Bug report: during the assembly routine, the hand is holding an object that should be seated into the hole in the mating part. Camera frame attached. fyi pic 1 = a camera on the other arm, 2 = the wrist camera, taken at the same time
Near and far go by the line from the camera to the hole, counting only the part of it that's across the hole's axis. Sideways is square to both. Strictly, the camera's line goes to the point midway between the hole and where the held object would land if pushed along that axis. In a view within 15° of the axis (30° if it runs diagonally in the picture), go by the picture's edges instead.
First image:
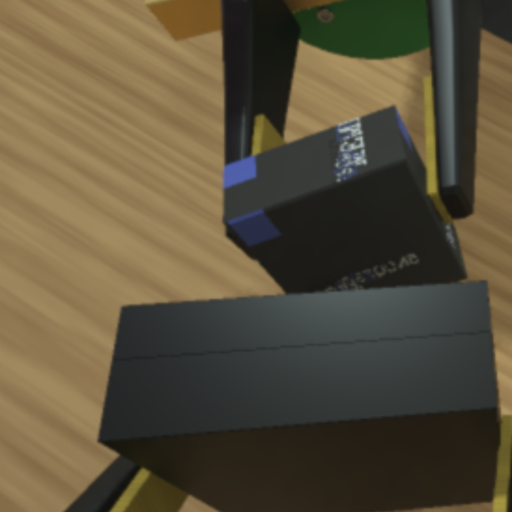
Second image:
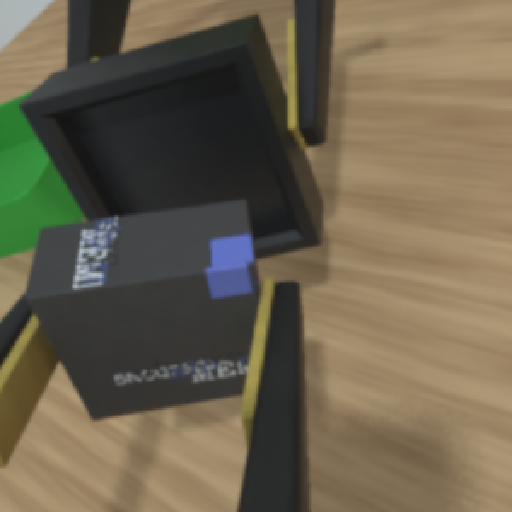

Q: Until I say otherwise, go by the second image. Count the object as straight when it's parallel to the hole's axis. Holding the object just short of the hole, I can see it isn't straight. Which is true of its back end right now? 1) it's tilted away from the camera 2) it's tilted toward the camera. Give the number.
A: 1
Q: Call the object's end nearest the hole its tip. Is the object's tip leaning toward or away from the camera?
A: It's leaning toward the camera.
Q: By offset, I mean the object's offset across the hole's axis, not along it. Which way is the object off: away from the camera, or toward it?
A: away
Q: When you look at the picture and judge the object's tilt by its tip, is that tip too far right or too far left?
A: The tip is too far left.
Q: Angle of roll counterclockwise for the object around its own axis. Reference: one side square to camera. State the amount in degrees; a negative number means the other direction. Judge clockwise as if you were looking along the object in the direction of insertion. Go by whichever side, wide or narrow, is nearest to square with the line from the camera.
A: +13
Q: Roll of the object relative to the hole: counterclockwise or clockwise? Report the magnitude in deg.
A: clockwise, 13°
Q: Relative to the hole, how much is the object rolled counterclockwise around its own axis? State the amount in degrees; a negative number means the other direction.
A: -13
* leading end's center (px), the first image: (357, 255)
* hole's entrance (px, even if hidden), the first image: (349, 365)
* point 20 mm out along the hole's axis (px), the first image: (351, 283)
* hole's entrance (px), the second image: (179, 181)
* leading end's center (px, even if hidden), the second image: (166, 281)
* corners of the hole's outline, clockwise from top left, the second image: (51, 121), (232, 71), (294, 234), (136, 270)
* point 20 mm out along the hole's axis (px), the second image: (162, 221)
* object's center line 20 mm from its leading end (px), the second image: (165, 349)
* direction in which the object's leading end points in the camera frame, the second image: [-0.19, -0.67, 0.72]
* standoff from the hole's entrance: 32.9 mm
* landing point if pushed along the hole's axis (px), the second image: (194, 206)
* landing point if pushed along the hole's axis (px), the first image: (355, 381)
